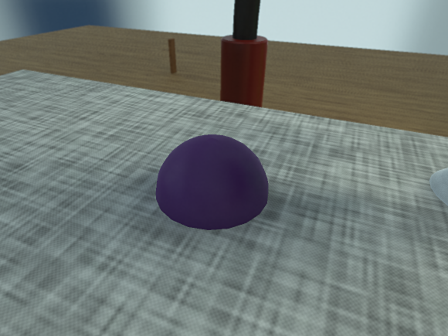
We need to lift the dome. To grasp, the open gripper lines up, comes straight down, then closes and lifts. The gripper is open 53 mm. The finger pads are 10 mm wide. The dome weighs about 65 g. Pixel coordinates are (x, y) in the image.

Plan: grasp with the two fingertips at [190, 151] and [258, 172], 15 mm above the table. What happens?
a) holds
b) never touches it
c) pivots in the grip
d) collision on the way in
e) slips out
d
